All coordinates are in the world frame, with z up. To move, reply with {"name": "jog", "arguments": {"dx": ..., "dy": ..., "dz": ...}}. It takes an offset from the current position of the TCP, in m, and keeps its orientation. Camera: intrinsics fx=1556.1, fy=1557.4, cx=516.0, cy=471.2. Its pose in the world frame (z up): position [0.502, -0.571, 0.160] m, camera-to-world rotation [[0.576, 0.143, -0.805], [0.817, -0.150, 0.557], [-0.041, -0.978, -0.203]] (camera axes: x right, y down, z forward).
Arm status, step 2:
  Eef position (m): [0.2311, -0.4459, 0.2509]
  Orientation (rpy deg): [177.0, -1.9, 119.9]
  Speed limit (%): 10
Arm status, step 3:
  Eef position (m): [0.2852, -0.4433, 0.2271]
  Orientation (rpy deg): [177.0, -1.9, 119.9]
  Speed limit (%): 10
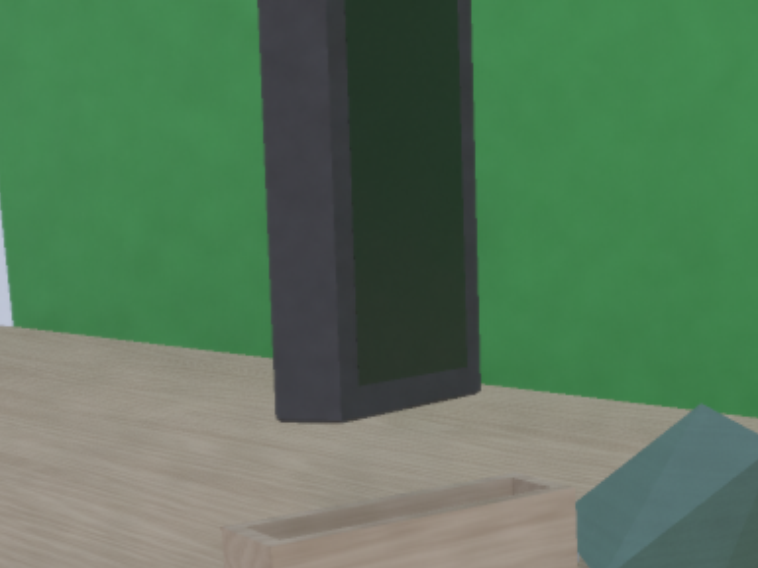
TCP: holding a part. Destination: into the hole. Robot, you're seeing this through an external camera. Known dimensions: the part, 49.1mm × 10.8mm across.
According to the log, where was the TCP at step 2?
[0.2311, -0.4459, 0.2509]
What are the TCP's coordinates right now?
[0.2852, -0.4433, 0.2271]
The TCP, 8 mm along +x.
{"name": "jog", "arguments": {"dx": 0.0080, "dy": 0.0000, "dz": 0.0000}}
